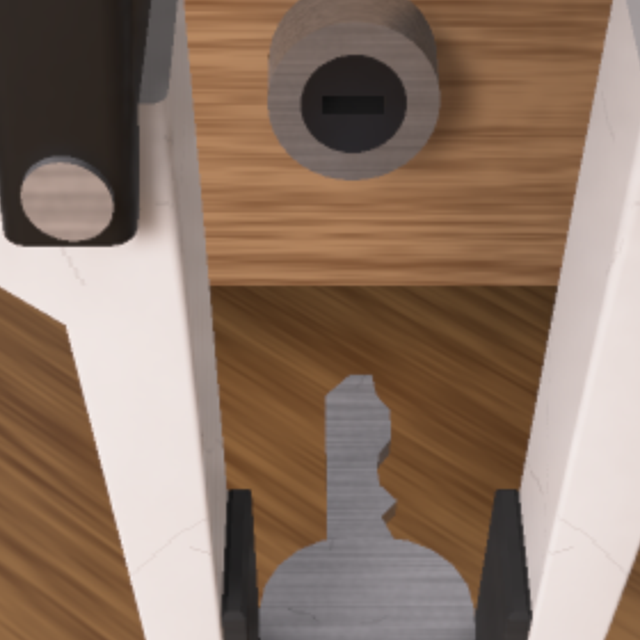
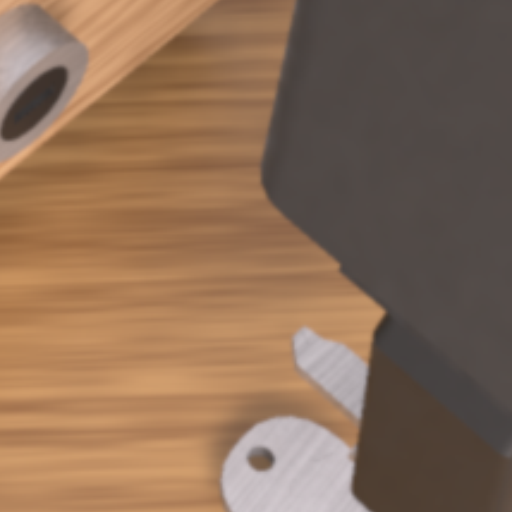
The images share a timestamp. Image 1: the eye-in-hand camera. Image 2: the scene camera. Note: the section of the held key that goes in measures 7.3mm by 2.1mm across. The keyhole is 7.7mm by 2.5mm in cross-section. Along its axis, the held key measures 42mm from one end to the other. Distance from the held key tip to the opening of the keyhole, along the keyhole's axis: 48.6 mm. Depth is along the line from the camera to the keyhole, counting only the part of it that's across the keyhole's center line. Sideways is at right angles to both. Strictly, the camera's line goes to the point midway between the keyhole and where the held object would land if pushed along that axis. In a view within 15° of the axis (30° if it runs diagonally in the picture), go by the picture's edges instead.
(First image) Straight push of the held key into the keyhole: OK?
Yes. It's lined up and straight, so slide it straight in.
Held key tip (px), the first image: (360, 382)
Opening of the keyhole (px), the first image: (353, 105)
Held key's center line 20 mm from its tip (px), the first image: (364, 528)
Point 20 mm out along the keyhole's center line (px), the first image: (356, 208)
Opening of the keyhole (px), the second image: (34, 103)
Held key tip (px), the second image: (297, 335)
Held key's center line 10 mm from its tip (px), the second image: (356, 386)
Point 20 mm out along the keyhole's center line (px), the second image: (138, 195)
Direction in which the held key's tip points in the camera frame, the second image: [-0.67, -0.59, 0.45]
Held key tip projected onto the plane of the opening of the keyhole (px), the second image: (34, 103)
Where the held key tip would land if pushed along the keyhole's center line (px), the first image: (354, 105)
